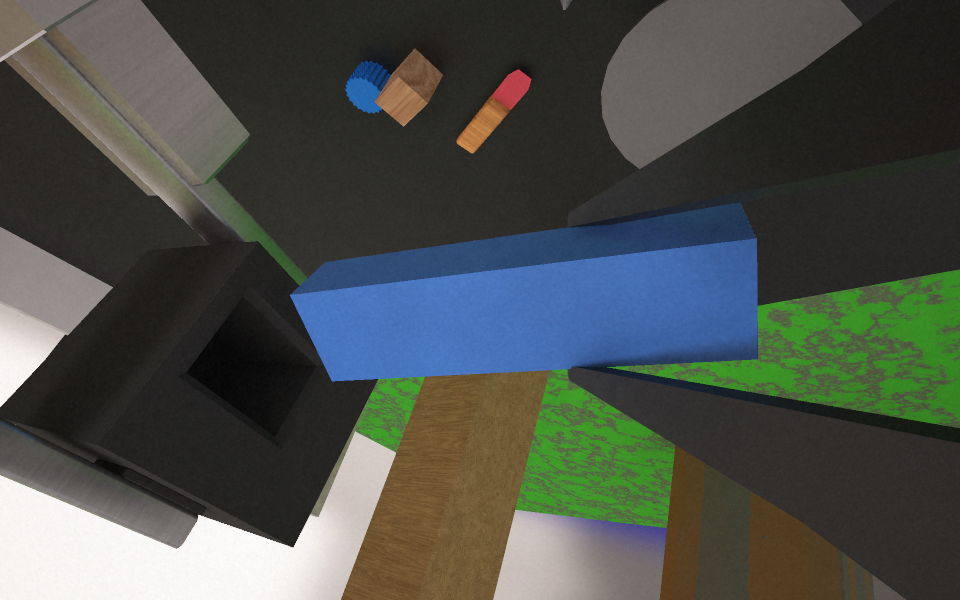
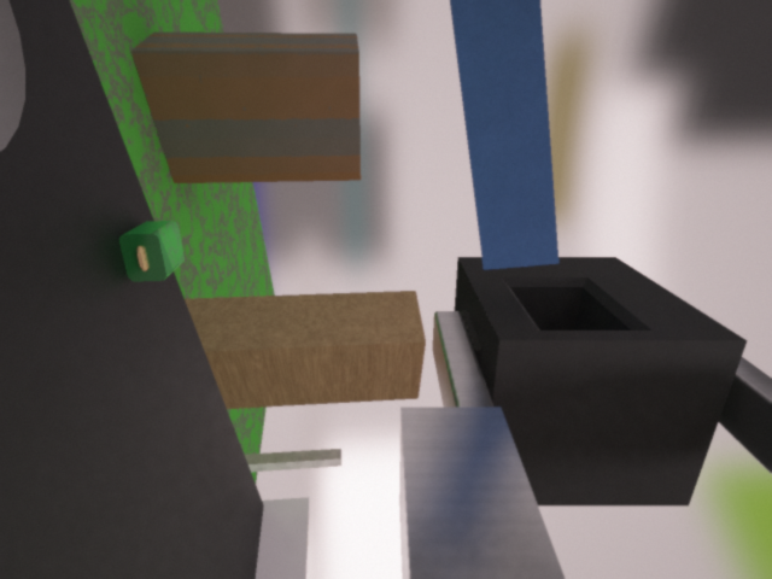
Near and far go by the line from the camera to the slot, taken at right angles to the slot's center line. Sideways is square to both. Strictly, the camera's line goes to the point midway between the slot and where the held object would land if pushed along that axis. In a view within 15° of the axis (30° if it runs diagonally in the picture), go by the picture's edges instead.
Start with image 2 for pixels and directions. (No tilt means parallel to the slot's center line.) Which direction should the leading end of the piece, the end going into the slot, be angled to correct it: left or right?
left

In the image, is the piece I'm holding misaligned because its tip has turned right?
Yes

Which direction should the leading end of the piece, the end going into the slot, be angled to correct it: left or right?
left

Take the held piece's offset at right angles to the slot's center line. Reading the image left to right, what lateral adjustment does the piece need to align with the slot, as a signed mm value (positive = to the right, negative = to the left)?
+11.2 mm

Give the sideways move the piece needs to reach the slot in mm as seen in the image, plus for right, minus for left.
+11.2 mm

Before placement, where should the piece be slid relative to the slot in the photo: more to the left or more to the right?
It should be slid more to the right.

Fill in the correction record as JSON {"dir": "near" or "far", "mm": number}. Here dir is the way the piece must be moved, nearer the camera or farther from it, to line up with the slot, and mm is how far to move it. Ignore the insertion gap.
{"dir": "far", "mm": 6.4}

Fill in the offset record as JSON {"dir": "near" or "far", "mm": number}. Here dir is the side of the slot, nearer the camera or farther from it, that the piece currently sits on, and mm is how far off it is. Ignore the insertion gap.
{"dir": "near", "mm": 6.4}

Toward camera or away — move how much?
6.4 mm away from the camera.
